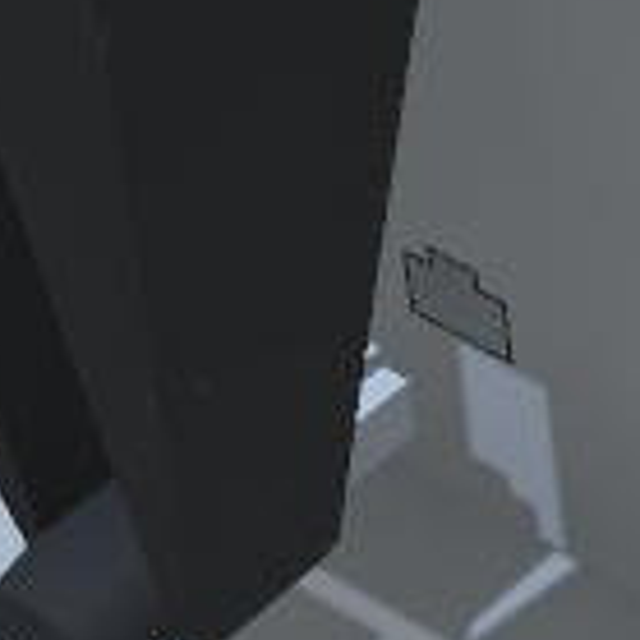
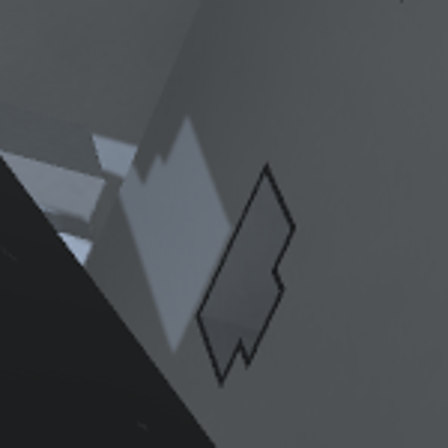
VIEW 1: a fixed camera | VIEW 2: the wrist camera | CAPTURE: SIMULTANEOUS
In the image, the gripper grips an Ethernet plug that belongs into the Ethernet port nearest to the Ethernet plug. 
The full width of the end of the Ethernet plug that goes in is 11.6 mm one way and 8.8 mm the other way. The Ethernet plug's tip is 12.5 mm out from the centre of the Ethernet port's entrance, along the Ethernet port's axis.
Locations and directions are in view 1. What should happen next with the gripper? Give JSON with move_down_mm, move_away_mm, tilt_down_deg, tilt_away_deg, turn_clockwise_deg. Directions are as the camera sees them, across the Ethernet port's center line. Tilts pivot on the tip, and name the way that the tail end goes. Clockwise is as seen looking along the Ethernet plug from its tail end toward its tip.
{"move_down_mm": 0.0, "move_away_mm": 0.0, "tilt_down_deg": 0, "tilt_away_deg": 0, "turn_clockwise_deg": 0}
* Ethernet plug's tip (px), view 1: (367, 380)
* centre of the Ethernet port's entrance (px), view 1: (457, 307)
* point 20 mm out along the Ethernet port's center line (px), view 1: (312, 424)
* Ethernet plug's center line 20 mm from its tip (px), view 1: (217, 501)
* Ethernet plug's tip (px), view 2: (68, 226)
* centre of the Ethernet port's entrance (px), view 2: (244, 274)
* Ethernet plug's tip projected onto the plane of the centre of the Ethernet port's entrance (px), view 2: (244, 273)
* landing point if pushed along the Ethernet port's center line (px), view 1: (457, 307)
